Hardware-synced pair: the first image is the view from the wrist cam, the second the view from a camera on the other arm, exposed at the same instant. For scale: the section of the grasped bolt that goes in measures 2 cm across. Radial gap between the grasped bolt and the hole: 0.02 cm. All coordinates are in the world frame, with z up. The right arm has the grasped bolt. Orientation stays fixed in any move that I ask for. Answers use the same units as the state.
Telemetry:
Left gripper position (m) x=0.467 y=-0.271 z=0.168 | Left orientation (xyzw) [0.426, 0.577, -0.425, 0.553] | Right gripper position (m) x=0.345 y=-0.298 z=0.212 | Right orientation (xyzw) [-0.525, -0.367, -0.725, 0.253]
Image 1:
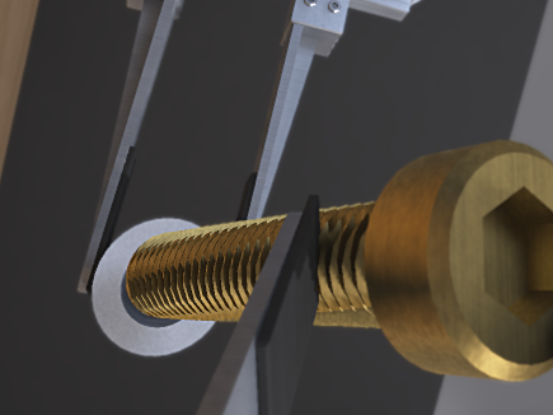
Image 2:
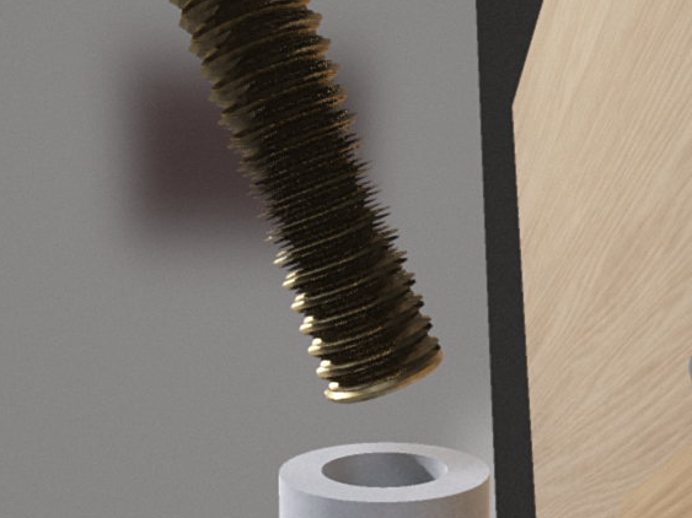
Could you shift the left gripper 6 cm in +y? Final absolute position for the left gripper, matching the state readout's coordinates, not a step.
x=0.467 y=-0.211 z=0.168
